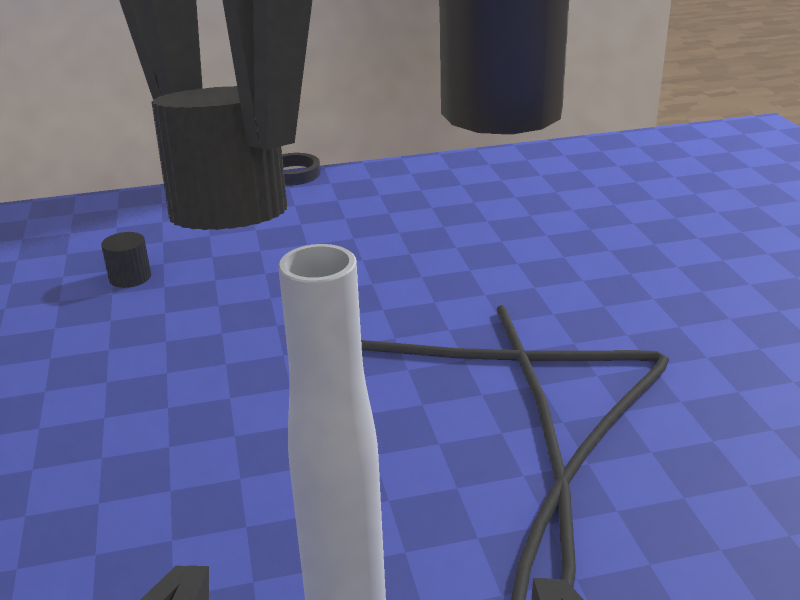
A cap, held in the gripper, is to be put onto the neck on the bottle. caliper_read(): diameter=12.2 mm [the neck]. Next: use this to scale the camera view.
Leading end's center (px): [228, 212]
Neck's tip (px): [317, 261]
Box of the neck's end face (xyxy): [278, 243, 356, 281]
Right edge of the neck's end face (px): [355, 257]
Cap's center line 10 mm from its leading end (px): [220, 148]
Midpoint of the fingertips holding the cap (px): [225, 135]
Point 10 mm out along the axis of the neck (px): [312, 203]
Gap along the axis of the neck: 0.71 cm
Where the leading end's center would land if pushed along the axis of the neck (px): [234, 252]

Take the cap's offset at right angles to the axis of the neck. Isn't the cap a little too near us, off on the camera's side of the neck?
No

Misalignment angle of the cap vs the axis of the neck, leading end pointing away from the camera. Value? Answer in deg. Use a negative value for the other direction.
-10

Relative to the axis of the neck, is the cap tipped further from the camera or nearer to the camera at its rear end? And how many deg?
10 degrees further

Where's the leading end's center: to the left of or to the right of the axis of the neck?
Left

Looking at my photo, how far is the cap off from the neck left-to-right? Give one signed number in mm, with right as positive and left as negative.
-12.7 mm
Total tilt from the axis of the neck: 10 degrees
